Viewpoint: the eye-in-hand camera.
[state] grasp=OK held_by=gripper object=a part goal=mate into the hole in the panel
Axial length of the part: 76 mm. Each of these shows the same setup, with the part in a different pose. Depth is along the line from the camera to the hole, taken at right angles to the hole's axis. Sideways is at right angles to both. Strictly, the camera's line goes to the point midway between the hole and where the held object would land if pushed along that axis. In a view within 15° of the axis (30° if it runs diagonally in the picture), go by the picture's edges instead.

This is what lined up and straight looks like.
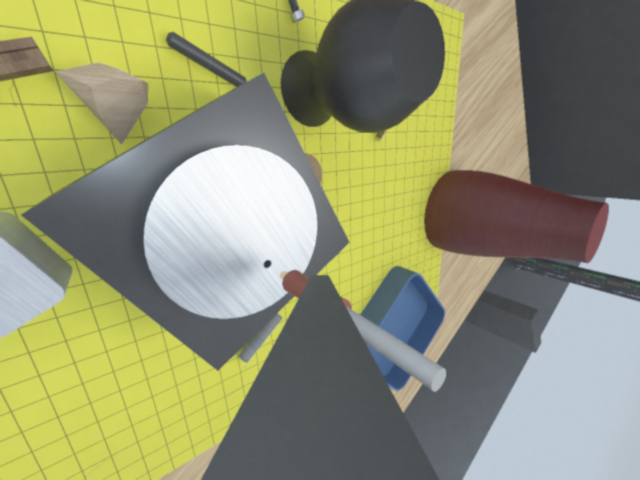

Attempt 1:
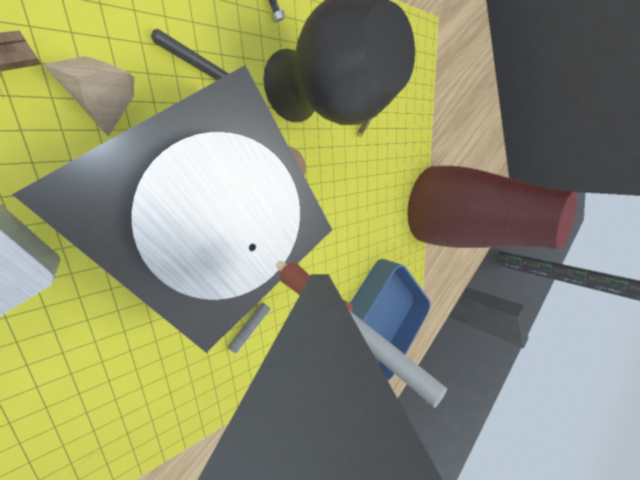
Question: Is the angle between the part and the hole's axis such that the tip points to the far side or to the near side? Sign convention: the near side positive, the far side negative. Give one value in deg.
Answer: 9
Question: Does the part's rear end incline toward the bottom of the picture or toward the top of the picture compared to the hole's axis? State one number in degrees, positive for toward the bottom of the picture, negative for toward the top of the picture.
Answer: 8
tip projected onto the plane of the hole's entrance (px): (251, 249)
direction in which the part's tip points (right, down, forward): [-0.63, -0.39, 0.67]

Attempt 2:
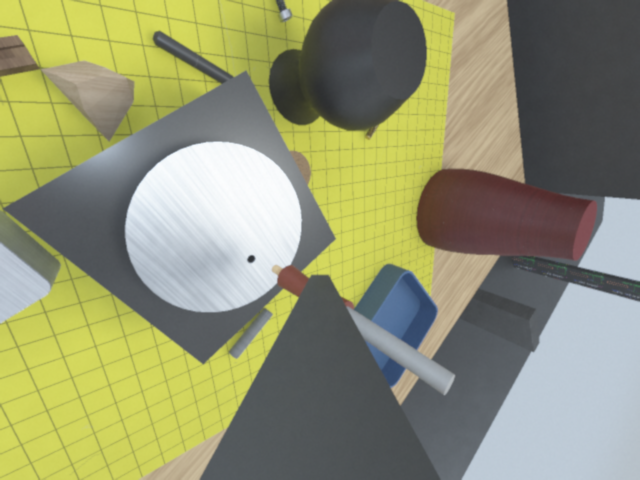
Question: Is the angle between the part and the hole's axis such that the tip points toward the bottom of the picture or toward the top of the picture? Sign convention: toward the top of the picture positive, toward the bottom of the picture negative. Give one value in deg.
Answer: 8
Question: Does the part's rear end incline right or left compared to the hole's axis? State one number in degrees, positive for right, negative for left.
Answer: 9
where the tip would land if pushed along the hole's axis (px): (252, 253)
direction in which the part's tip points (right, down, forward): [-0.70, -0.33, 0.63]

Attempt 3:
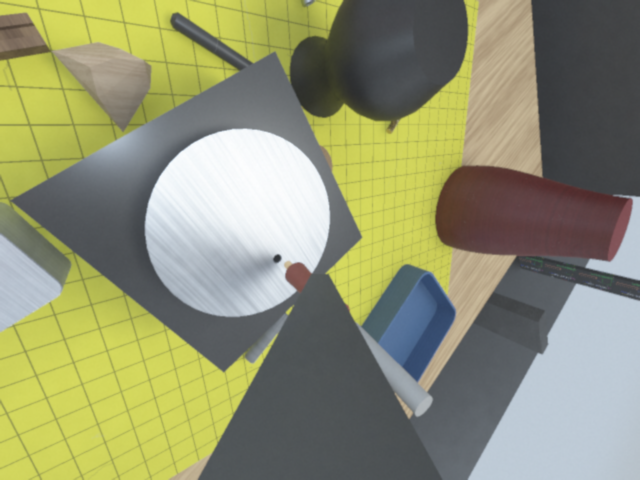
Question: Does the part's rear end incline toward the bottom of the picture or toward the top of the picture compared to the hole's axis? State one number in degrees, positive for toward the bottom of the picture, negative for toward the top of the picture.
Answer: 9
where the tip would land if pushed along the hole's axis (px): (281, 260)
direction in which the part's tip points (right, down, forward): [-0.51, -0.37, 0.77]

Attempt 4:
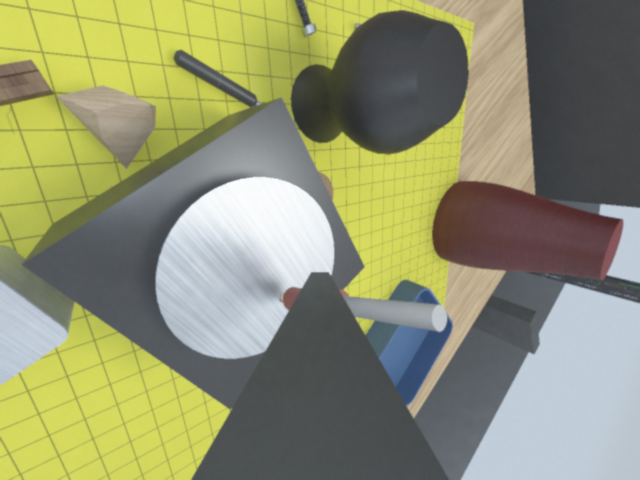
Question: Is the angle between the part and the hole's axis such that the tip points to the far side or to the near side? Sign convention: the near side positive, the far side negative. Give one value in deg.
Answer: -14
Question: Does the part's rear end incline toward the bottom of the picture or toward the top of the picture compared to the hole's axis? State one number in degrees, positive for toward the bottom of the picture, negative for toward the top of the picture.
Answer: -14
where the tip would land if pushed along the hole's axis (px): (281, 295)
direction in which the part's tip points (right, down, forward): [-0.58, 0.10, 0.81]
